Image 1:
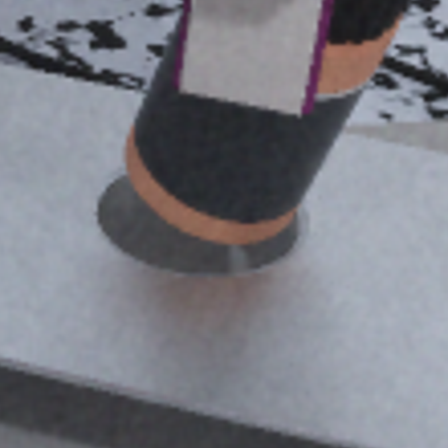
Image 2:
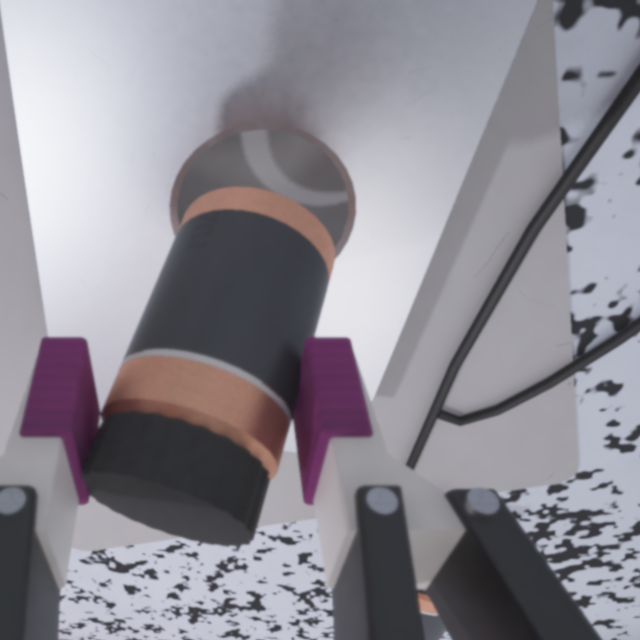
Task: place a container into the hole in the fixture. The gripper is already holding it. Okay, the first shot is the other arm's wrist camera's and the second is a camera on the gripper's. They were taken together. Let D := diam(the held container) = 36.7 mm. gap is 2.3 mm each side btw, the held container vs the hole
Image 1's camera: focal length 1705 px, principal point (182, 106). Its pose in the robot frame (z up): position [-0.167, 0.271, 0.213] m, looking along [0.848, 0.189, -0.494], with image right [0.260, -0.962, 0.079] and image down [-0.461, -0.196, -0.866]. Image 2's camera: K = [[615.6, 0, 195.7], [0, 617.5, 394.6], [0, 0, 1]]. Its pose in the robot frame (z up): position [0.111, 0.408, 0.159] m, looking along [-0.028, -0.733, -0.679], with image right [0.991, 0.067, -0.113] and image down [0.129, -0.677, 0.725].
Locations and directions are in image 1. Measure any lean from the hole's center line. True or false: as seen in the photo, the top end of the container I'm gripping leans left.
False
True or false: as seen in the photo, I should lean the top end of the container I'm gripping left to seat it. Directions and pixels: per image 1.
True
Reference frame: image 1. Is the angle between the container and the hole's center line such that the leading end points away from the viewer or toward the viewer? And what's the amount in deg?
away, 14°
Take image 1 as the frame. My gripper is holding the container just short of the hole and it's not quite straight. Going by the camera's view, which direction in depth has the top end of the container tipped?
Toward the camera
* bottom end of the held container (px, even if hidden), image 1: (209, 177)
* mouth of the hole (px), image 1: (198, 212)
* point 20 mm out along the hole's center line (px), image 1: (207, 127)
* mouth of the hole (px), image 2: (261, 216)
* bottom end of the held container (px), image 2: (258, 241)
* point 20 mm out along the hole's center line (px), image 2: (257, 264)
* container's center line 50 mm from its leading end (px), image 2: (193, 429)
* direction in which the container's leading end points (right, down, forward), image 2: [0.31, -0.86, 0.42]
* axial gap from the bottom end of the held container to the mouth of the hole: 8.7 mm
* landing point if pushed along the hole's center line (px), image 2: (260, 221)
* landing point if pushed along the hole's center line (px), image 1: (205, 214)
